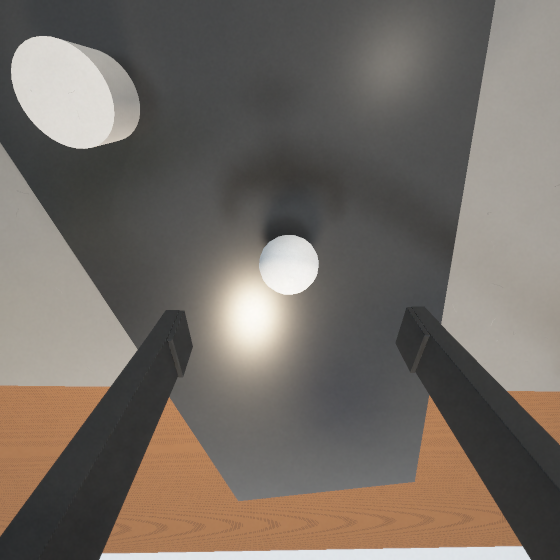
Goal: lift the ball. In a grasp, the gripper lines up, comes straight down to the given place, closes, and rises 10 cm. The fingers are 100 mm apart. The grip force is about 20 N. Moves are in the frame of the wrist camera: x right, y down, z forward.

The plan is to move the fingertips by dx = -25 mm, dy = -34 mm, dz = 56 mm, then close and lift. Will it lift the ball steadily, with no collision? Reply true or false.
true

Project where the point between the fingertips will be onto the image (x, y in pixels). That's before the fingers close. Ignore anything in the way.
[254, 263]
